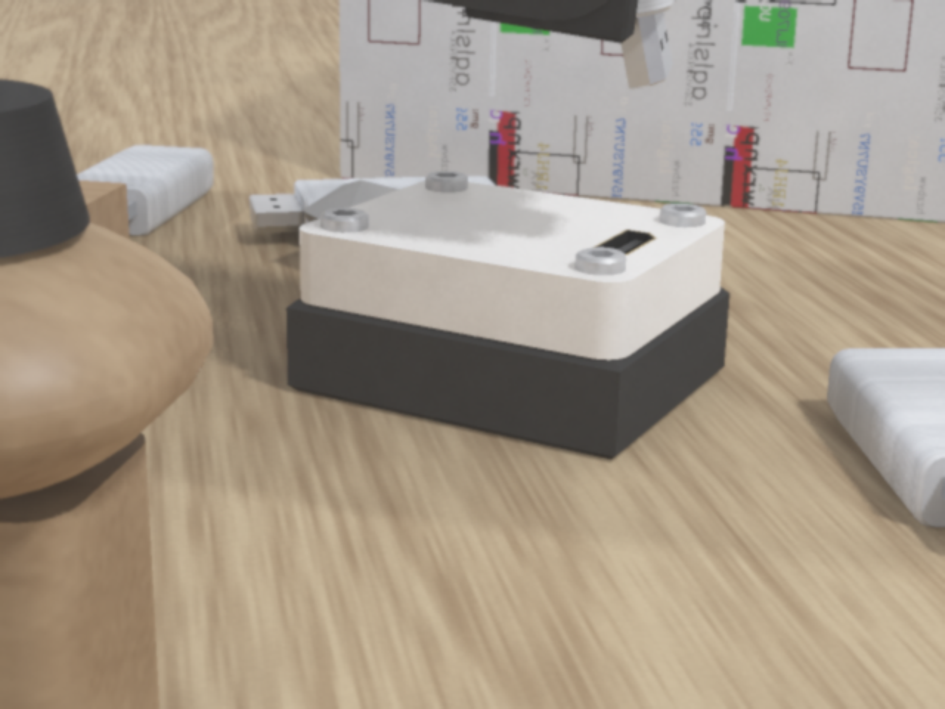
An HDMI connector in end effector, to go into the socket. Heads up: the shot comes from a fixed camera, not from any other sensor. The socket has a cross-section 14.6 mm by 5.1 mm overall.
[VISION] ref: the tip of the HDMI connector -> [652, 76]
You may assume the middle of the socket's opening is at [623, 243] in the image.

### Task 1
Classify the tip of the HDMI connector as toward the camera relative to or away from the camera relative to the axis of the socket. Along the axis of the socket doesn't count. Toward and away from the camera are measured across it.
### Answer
toward
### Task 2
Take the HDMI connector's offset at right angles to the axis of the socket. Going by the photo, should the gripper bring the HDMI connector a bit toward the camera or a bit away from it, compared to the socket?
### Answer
A bit away from the camera, 3.4 mm.
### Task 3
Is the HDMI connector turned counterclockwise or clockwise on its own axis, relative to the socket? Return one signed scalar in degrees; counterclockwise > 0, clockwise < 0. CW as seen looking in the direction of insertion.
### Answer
16
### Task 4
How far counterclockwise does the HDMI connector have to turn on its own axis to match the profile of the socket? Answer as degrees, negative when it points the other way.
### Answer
-16
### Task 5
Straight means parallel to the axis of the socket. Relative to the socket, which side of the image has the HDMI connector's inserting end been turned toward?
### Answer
Right
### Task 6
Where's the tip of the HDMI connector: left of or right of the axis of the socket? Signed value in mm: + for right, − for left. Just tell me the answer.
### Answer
2.6
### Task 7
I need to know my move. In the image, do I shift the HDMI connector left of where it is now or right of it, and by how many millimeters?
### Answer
Left of it, 2.6 mm
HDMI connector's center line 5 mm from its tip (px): [645, 38]
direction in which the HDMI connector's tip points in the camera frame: [0.21, 0.93, 0.32]
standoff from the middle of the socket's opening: 23.4 mm
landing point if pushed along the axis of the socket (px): [642, 251]
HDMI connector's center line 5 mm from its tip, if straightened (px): [654, 37]
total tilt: 13 degrees
